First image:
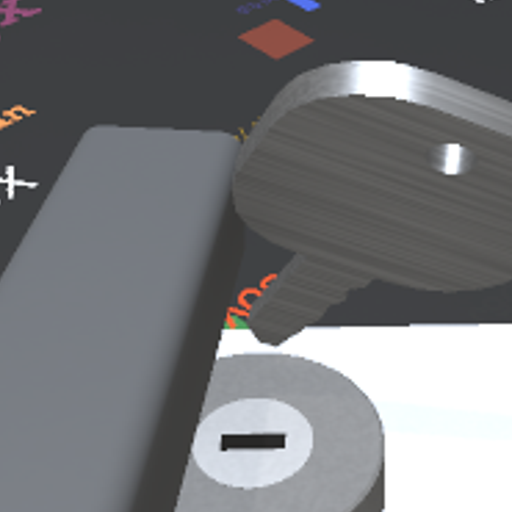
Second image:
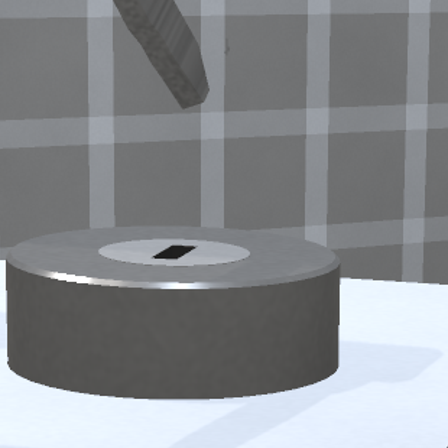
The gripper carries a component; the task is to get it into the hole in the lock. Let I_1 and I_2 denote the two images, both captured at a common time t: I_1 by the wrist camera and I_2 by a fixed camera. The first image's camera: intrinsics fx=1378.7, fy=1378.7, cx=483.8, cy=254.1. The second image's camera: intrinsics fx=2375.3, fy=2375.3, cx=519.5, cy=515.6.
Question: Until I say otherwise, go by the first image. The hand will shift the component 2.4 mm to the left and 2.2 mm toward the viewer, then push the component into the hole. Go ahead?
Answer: Not yet. Tilt the component's tail end 21° to the left and 26° away from the viewer, pivoting on its bottom. Turn it 4° anticlockwise, as seen from its tail end. Then make that move, and guide it straight in.
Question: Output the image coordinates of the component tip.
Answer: [269, 335]
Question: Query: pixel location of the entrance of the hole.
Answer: [253, 441]
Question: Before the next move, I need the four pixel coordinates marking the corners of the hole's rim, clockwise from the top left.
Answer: [221, 434], [285, 433], [285, 449], [219, 450]
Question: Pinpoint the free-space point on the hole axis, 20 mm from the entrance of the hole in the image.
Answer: [241, 300]
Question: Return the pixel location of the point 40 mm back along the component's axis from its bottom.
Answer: [445, 150]
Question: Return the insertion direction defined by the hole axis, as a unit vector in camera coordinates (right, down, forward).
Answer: [-0.05, 0.76, 0.65]
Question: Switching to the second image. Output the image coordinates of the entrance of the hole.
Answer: [174, 252]
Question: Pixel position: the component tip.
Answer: [196, 99]
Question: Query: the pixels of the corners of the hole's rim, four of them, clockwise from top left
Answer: [150, 258], [172, 245], [198, 246], [176, 260]
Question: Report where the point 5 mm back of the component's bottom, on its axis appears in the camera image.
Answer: [166, 47]
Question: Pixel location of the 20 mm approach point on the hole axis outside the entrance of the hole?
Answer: [174, 7]
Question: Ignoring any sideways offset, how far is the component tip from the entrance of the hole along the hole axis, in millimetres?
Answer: 13.0 mm
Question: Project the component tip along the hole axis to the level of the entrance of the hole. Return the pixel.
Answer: [195, 258]
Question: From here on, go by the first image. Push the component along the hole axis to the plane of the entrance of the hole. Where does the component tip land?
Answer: [274, 424]
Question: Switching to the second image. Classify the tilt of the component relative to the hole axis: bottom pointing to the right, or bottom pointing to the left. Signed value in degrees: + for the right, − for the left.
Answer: 28
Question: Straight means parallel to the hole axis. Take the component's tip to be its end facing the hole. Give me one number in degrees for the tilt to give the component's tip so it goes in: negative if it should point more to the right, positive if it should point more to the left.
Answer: +28°
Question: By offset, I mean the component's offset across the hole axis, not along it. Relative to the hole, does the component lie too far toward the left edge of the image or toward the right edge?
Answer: It lies too far toward the right edge.
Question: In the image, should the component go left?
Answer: Yes
